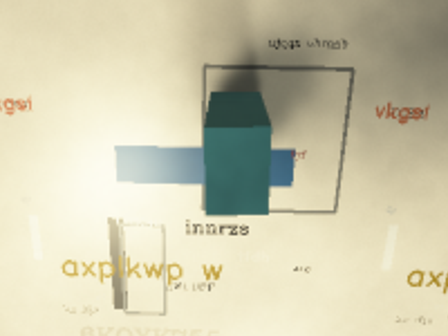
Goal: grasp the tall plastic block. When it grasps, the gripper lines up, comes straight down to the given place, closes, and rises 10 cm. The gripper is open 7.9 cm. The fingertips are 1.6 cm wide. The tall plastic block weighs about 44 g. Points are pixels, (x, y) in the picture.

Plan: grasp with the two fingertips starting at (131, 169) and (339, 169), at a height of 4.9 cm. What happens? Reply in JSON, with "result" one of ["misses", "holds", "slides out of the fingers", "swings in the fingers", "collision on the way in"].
{"result": "holds"}
